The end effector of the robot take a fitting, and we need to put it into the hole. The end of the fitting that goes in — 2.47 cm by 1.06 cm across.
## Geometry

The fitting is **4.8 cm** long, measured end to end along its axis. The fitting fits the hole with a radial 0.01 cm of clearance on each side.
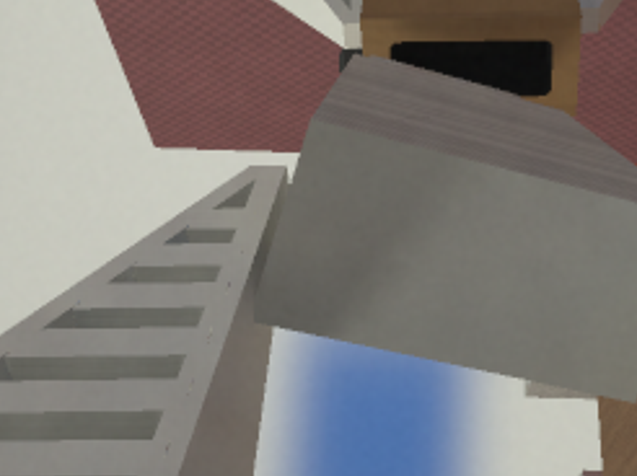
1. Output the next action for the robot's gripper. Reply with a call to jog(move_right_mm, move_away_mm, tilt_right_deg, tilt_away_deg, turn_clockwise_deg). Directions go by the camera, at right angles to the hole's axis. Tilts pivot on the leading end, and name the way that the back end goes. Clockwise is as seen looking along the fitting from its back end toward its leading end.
jog(5.5, -0.5, -7, 18, -21)
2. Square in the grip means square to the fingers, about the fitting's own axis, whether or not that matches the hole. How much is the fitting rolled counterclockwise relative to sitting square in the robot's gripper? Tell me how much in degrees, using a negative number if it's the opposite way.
-19.4
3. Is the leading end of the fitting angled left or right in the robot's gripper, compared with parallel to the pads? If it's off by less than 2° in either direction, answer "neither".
Left
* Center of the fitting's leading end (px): (434, 106)
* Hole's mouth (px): (471, 69)
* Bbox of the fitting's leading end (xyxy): [348, 53, 519, 155]
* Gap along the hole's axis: 8.4 mm
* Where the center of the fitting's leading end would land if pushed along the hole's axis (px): (435, 72)
